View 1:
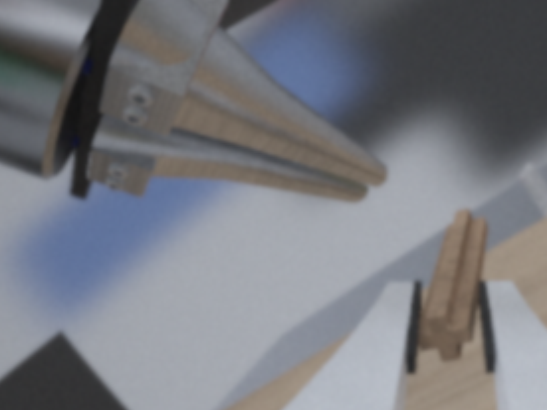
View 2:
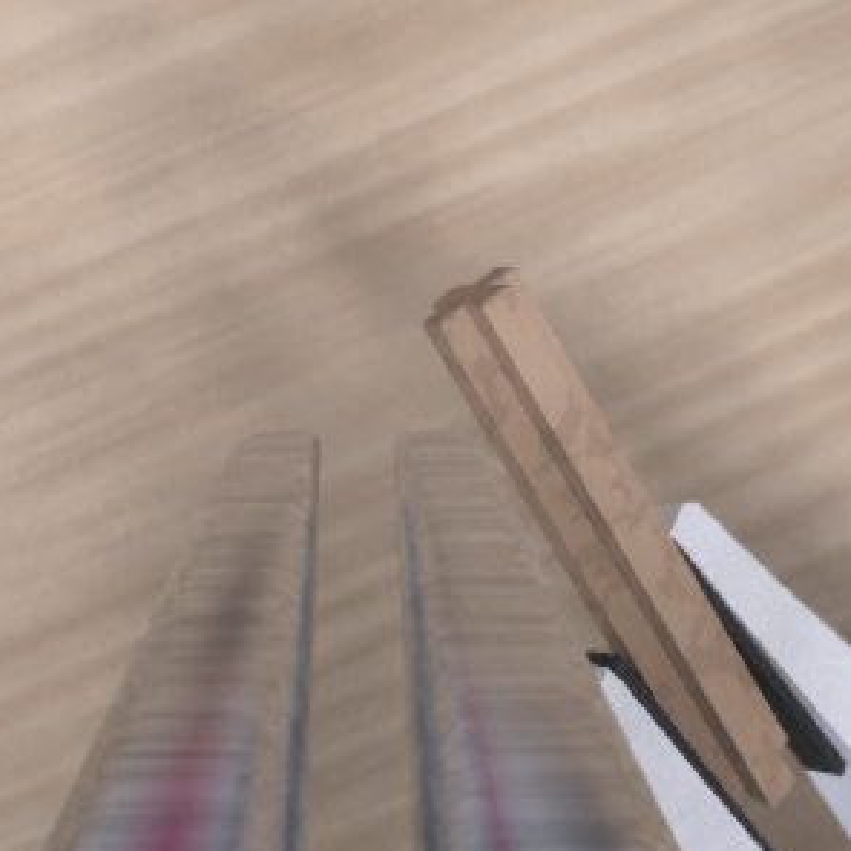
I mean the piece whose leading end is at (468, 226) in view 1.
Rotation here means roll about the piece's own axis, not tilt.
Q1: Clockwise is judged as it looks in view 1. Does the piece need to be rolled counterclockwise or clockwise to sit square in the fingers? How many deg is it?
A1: 15.7° clockwise
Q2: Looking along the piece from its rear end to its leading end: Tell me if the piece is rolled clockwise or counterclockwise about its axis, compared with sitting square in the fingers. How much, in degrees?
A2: 15.7° counterclockwise
